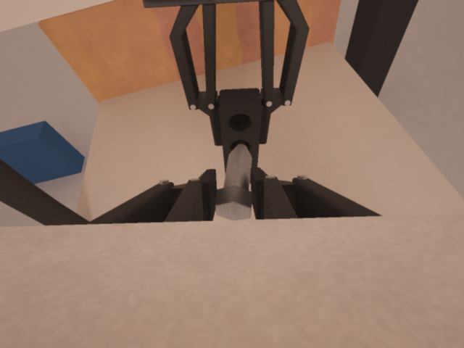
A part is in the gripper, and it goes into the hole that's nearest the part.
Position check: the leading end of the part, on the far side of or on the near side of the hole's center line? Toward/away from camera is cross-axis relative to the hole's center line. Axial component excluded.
near side

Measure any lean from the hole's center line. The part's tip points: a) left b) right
b

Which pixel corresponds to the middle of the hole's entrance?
(240, 123)

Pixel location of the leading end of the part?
(241, 147)

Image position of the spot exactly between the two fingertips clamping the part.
(233, 185)

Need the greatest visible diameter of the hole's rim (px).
23

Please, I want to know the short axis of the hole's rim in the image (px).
18

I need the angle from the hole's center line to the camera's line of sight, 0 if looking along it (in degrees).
41

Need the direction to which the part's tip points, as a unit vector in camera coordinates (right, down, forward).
[0.13, -0.80, 0.59]

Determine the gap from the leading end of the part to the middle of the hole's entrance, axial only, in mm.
30.5

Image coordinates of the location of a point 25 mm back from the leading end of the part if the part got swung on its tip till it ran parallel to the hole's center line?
(242, 174)

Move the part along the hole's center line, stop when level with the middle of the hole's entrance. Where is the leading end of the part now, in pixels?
(240, 120)

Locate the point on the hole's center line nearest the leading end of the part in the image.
(241, 150)
